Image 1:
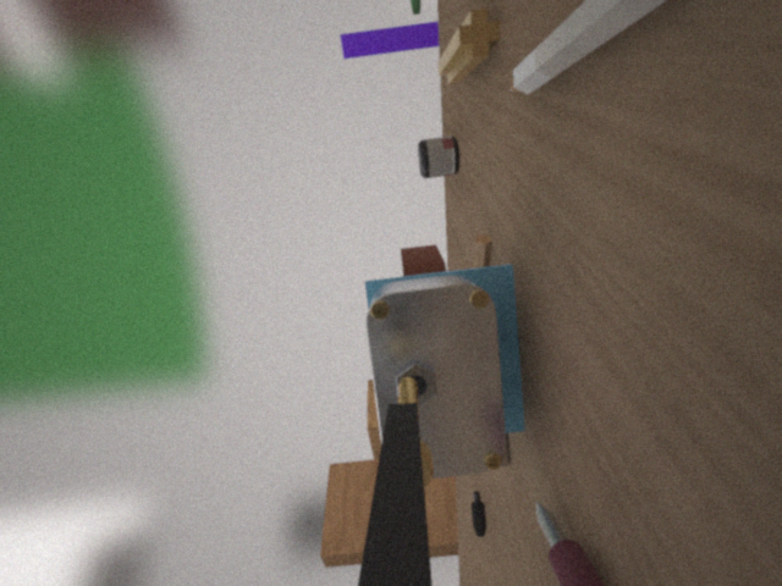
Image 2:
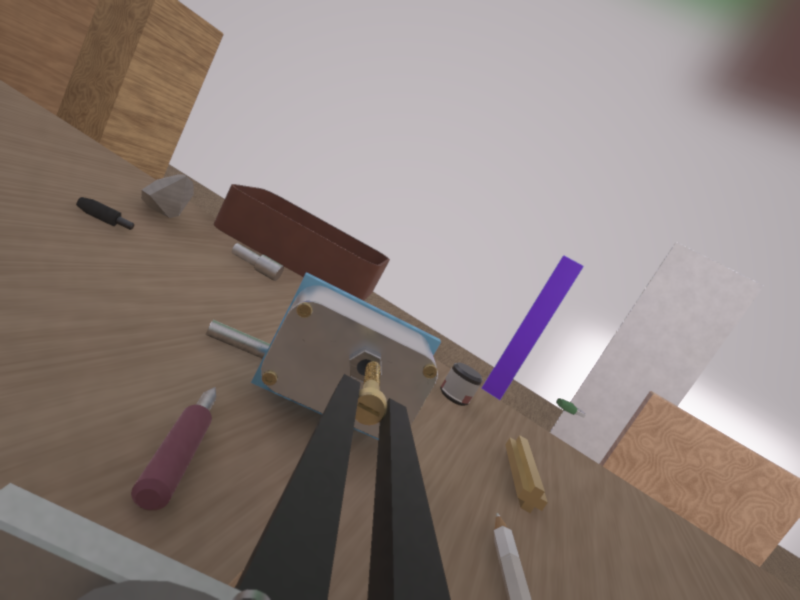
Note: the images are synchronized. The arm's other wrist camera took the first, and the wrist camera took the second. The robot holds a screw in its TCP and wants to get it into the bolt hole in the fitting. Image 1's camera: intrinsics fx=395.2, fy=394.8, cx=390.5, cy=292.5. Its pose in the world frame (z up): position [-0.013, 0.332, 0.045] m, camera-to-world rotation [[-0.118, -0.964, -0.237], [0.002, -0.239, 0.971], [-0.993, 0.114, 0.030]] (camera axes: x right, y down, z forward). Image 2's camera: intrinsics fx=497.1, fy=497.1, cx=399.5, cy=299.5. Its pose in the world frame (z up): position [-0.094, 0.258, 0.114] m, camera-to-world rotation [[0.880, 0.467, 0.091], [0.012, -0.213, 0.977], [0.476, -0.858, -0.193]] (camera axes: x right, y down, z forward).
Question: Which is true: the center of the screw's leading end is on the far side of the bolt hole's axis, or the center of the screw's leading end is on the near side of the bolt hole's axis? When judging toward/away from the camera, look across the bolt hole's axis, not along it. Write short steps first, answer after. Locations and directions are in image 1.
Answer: Image 1: leading end at [408, 385], bolt hole at [416, 385]
Image 2: leading end at [373, 368], bolt hole at [365, 367]
Let g be the gap along the axis, d the offset away from image 1's camera, and s the offset to the right in image 1
s ≈ -2.6 mm
In image 1 it looks -0.5 mm out along the axis: 0.38 g + 0.92 d + 0.02 s = -0.5
In image 2 it looks 0.3 mm out along the axis: 0.38 g - 0.43 d + 0.82 s = 0.3
Solving: g = 4.0 mm, d = -2.1 mm
Answer: Near side
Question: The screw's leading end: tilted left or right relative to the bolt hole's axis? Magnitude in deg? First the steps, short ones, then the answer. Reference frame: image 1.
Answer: Leading end at [408, 385]
10 mm back along its center line: [408, 400]
If it were straight, that would be at [409, 398]
The difference has a component of 1.4 px left
At about 3.36 px/mm, that's 1.4 / 3.36 = 0.4 mm
Its tail end leans asin(0.4 / 10) = 2° that way, so its leading end points right
Answer: Right, 2°
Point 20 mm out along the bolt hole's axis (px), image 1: [420, 413]
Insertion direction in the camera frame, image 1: [0.01, -0.15, 0.99]
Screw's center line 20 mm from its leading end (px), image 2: [371, 385]
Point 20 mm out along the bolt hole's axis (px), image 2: [365, 388]
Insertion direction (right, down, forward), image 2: [-0.06, -0.25, 0.97]
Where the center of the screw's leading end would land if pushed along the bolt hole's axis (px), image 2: [373, 364]
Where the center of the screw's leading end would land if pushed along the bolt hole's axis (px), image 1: [407, 380]
